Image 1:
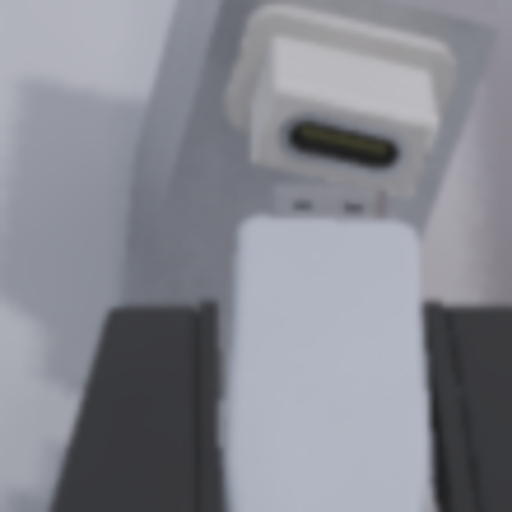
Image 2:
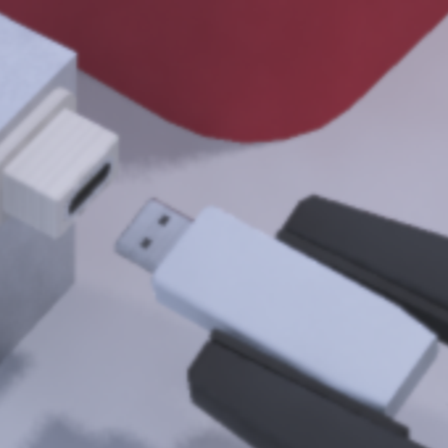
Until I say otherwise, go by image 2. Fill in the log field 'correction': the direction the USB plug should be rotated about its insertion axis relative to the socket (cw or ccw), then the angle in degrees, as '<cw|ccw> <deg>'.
cw 14
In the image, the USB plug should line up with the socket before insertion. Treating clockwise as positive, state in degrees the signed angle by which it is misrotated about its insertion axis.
-14°
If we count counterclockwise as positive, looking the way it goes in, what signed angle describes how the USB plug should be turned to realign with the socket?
-14°
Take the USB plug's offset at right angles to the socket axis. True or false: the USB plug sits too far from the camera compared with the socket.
False
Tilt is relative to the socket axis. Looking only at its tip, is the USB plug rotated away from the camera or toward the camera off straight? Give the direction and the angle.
Away from the camera, 2°
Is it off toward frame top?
No
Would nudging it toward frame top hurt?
No
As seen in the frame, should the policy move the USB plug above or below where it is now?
Above
